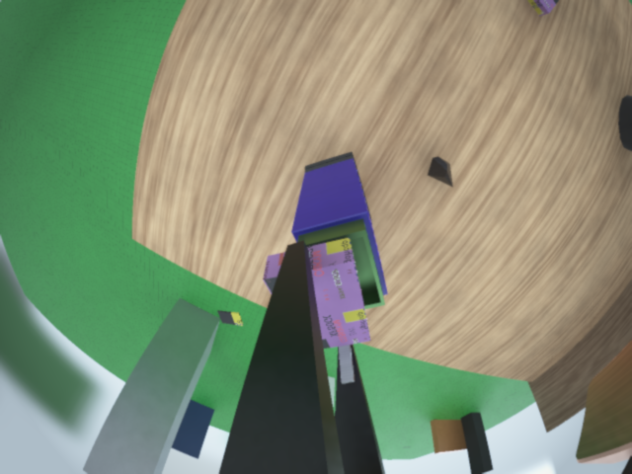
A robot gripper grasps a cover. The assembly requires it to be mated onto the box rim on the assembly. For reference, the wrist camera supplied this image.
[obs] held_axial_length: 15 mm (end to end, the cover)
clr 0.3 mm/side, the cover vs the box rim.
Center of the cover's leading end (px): (324, 292)
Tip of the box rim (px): (346, 280)
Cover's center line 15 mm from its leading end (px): (325, 316)
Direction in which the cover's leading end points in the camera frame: [-0.02, -0.58, 0.82]
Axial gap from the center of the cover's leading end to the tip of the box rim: 9.0 mm
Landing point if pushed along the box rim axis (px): (324, 279)
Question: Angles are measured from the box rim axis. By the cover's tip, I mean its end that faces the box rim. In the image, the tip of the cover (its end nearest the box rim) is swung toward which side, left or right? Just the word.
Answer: left
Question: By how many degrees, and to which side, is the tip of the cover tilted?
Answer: 4° to the left
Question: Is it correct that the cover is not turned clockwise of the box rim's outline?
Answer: No
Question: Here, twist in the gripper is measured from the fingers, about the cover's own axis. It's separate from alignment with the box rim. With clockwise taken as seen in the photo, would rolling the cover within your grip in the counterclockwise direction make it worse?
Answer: No
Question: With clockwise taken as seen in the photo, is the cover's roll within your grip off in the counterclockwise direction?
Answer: No
